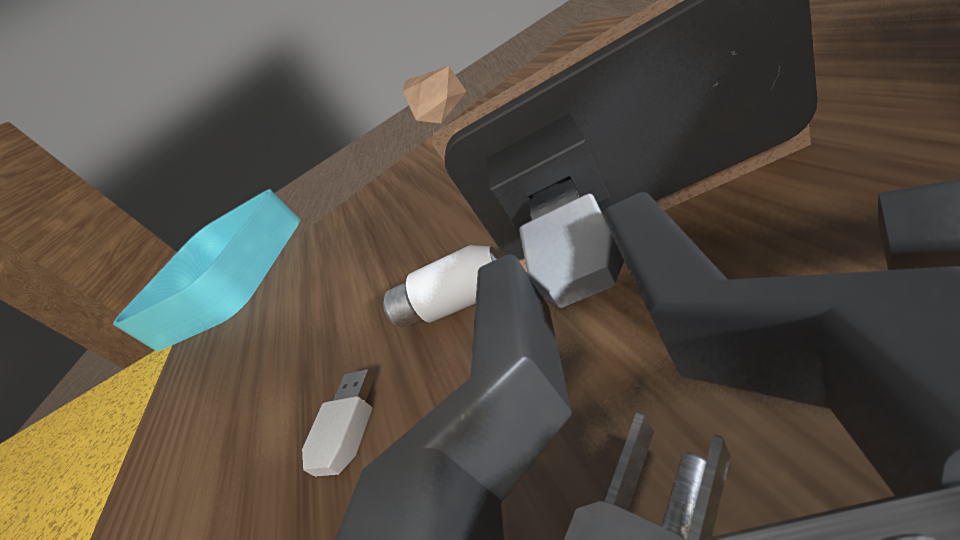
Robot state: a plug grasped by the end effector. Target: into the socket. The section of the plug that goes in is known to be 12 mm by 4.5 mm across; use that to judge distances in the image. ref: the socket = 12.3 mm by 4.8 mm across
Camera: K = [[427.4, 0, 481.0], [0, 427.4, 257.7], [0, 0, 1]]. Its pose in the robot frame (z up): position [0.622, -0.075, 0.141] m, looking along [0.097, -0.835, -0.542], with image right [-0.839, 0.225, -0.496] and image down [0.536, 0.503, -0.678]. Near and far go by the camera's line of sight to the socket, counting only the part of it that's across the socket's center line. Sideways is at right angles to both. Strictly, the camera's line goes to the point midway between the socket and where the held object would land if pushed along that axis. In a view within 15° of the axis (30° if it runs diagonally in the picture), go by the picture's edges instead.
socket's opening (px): (551, 193)
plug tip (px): (551, 196)
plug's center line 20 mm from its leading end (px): (567, 243)
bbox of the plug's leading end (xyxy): [526, 178, 577, 213]
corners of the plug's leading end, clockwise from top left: (526, 200), (570, 178), (577, 192), (534, 213)
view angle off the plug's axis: 31.6°
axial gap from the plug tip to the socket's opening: 1.2 mm
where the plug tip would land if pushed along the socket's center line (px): (551, 194)
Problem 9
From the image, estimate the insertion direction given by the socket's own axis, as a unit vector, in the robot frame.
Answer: [-0.22, -0.97, 0.00]
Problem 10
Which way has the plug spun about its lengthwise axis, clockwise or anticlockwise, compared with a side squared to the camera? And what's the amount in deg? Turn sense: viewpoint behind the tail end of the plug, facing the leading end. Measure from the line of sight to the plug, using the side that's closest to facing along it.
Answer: 8.4° anticlockwise
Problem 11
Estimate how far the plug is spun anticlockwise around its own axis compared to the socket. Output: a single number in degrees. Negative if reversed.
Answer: 0.0
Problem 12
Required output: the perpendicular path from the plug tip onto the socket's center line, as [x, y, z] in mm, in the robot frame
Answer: [0.0, 0.0, 0.1]
